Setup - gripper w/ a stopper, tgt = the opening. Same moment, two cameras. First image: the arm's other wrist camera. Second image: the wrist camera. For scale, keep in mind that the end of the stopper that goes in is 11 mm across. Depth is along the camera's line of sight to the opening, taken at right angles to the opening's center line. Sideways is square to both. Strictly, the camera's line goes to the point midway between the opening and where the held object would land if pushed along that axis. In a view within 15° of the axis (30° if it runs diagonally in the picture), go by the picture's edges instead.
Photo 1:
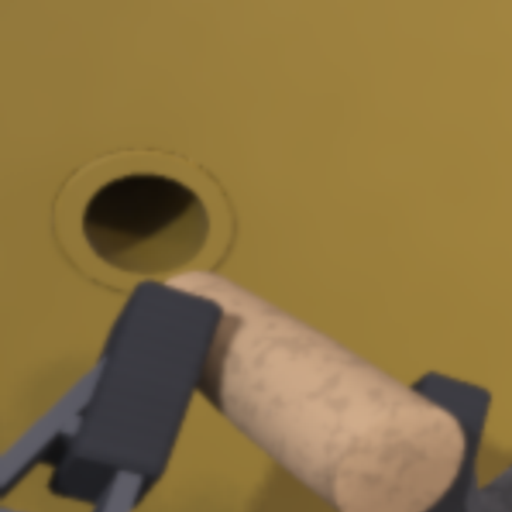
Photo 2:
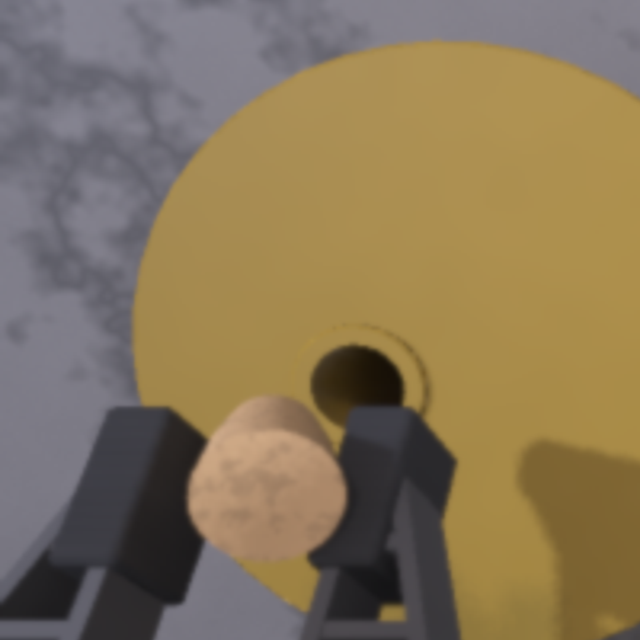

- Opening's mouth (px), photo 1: (147, 224)
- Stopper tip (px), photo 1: (192, 315)
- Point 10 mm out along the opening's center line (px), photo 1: (163, 251)
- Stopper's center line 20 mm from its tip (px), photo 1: (316, 405)
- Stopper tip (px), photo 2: (274, 436)
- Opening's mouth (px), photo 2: (358, 388)
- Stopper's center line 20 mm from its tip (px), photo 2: (271, 470)
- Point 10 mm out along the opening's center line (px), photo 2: (330, 401)
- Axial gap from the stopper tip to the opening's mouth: 27.6 mm
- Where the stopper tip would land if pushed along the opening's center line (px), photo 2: (359, 395)
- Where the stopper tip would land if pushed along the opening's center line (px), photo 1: (144, 232)
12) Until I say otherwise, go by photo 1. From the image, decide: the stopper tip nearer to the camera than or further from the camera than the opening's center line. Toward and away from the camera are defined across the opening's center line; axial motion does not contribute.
Further
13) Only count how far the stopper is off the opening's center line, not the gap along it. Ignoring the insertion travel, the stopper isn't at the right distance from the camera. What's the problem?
It's too far from the camera.
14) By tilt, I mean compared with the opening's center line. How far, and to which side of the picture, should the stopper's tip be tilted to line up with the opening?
14° to the right
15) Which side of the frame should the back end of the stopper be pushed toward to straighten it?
Left
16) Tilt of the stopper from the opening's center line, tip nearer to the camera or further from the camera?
Nearer
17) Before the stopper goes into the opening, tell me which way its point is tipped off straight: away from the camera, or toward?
Toward
